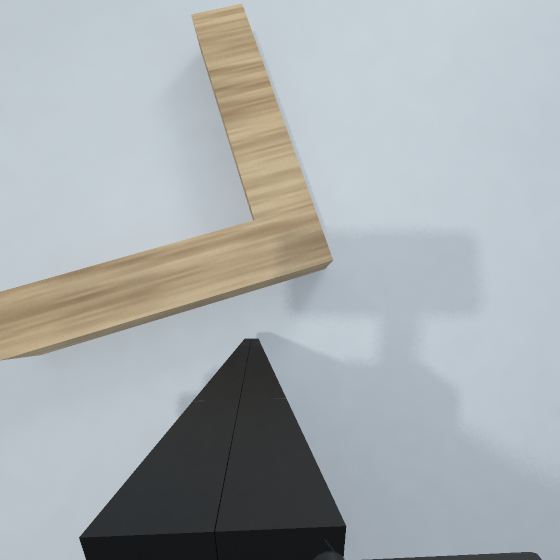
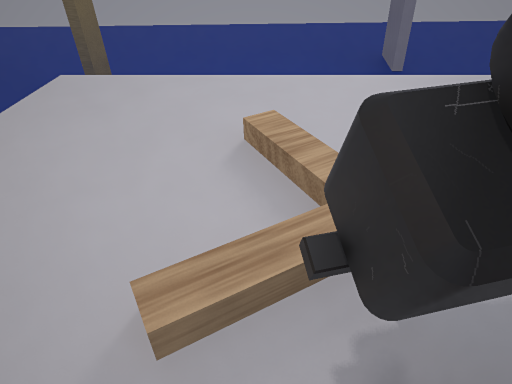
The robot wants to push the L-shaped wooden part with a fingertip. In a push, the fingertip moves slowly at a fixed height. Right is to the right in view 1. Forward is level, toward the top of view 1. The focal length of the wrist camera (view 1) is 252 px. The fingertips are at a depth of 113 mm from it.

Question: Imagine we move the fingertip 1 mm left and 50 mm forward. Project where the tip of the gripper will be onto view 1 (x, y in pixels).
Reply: (251, 244)

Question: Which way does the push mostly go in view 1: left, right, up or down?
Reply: up

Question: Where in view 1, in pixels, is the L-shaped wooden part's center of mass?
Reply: (211, 201)

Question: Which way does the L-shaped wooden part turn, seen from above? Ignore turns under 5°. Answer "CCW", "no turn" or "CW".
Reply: CCW

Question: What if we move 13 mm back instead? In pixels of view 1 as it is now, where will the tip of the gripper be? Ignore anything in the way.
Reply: (251, 381)

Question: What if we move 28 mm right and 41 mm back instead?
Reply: (316, 452)

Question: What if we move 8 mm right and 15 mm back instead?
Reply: (270, 386)

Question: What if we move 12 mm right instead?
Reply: (278, 352)

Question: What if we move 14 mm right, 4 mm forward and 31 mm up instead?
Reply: (286, 348)
